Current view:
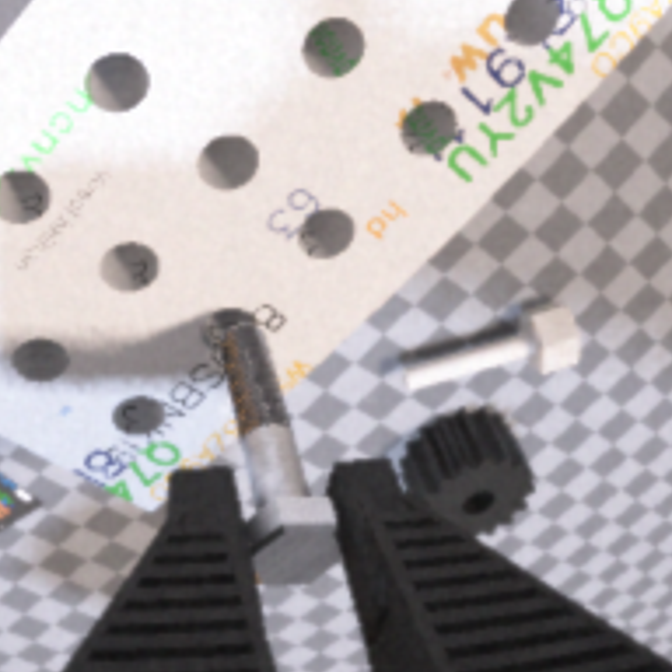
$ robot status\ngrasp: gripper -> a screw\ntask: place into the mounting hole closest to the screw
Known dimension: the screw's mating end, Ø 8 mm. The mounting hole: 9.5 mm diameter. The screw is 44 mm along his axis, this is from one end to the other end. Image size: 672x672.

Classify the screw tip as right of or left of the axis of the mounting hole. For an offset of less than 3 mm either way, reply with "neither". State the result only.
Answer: neither
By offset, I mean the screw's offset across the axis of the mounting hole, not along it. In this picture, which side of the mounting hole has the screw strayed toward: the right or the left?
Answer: It has strayed toward the right.
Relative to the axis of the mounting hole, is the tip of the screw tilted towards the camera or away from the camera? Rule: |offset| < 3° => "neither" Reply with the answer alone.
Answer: neither
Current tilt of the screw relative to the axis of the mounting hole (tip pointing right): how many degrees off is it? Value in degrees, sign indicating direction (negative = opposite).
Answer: 0
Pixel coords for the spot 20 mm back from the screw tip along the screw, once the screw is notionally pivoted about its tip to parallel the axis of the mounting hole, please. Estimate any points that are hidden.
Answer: [265, 426]
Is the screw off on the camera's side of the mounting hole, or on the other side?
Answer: the camera's side
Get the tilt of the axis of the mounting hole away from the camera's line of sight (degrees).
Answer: 39
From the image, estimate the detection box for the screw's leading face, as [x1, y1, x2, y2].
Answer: [218, 322, 265, 359]
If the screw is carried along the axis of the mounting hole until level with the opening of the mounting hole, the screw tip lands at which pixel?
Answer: [237, 321]
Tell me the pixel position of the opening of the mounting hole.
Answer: [229, 330]
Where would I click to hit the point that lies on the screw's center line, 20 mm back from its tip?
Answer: [264, 428]
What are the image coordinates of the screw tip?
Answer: [242, 341]
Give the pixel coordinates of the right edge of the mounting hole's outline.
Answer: [256, 323]
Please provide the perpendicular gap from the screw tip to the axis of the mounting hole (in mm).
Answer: 2.2
